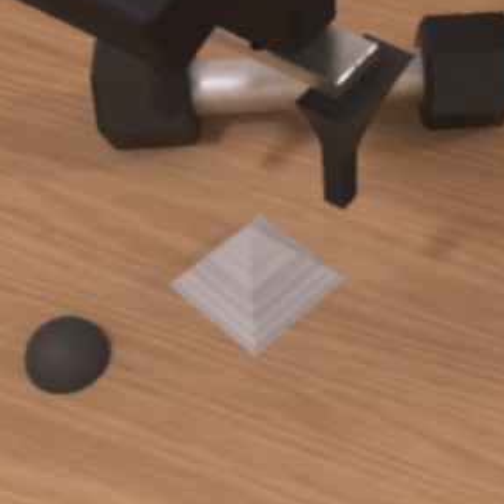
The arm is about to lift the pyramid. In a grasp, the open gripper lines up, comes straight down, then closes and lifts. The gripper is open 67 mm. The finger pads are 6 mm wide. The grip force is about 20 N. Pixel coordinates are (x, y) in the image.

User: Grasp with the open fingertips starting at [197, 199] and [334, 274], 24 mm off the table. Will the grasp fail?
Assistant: Yes
